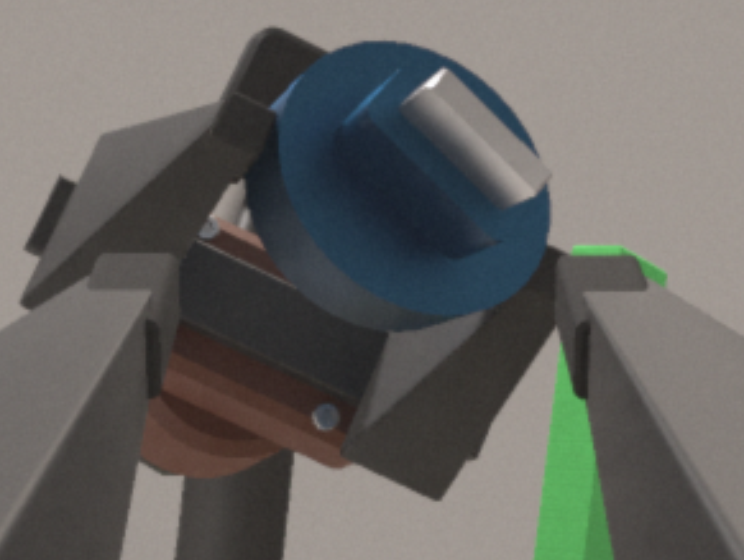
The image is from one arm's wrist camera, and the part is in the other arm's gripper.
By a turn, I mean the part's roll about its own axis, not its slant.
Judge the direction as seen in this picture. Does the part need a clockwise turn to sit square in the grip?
No
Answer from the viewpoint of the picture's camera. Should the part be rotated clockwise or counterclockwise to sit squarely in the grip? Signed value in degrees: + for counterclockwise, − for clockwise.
19
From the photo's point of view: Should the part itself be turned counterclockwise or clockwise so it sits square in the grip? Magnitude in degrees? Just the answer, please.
Counterclockwise, 19°
